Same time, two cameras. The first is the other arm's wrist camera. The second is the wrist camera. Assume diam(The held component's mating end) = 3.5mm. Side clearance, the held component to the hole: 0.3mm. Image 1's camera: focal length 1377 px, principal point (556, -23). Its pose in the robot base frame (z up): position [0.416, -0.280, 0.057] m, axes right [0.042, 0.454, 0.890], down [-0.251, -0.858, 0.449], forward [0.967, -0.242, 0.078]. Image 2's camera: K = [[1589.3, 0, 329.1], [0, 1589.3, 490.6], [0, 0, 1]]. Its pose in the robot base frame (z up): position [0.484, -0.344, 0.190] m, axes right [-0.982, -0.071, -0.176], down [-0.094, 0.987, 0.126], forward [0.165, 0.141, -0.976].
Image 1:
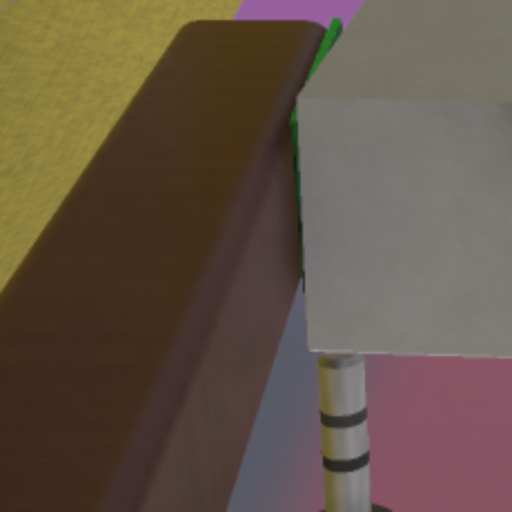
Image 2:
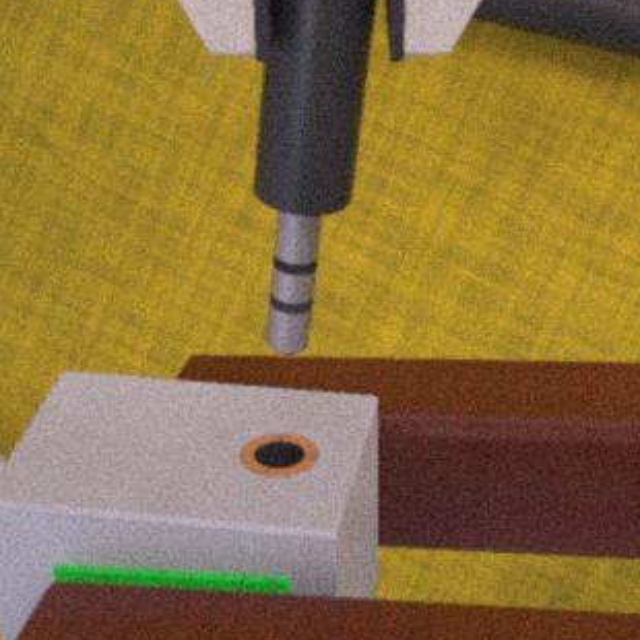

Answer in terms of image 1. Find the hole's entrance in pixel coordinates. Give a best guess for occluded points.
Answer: (464, 316)
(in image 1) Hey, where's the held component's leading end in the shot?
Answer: (340, 353)
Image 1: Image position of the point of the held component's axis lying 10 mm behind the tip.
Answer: (346, 477)
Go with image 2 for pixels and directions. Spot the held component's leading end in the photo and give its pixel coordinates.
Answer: (286, 346)
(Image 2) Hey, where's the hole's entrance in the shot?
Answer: (279, 454)
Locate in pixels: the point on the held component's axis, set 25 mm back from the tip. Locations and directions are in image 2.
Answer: (317, 54)
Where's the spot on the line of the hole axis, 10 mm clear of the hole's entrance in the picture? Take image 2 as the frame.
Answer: (274, 341)
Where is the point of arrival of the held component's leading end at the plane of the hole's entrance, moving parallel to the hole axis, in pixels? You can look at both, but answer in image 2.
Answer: (288, 390)
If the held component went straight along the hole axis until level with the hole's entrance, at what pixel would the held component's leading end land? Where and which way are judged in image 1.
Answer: (338, 303)
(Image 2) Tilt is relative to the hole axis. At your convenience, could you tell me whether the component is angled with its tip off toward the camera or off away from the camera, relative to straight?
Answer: Away
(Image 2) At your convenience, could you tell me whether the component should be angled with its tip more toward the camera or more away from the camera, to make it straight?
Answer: Toward
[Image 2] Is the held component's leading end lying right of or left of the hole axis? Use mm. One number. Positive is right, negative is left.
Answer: 0.9
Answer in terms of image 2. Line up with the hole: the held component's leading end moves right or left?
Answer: left
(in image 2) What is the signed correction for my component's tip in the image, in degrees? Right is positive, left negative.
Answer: 7°
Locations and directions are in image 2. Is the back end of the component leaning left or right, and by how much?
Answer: Right, 7°
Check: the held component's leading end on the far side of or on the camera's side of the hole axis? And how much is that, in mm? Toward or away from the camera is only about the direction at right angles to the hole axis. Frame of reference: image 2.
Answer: far side, 9.7 mm
